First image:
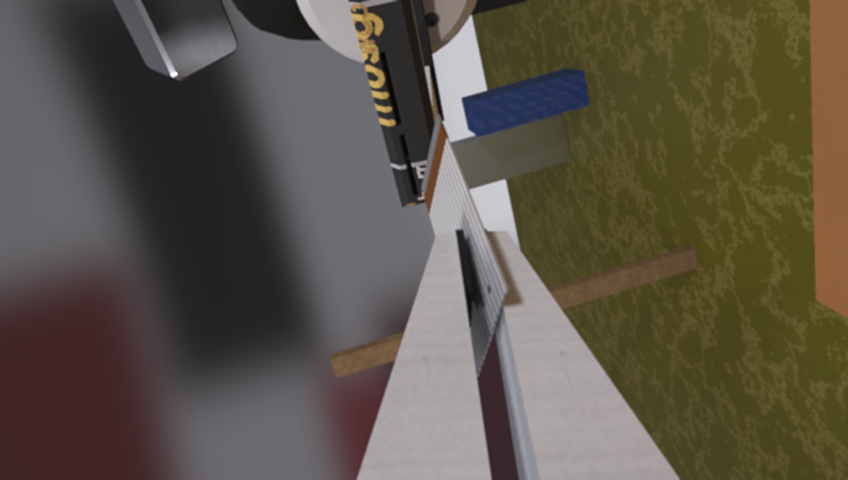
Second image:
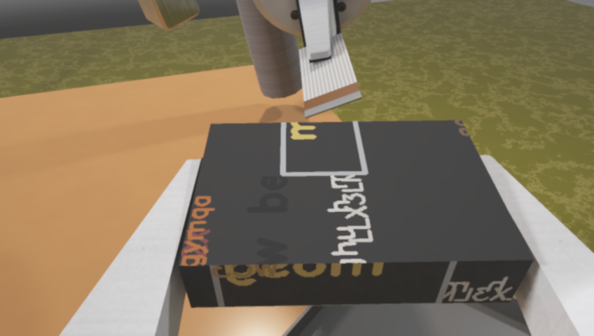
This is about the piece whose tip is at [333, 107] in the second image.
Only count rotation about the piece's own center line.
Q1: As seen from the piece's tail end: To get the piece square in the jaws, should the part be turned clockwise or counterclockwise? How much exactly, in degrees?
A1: Counterclockwise, 11.3 degrees
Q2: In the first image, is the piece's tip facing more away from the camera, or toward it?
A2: Away
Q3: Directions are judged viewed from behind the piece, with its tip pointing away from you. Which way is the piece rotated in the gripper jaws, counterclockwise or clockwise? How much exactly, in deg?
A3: Clockwise, 11.3 degrees
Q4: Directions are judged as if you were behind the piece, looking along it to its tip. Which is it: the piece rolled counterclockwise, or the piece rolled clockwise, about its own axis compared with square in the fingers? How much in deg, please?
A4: Clockwise, 11.3 degrees
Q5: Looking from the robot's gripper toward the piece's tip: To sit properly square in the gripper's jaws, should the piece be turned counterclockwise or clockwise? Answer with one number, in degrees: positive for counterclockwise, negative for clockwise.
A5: 11.3
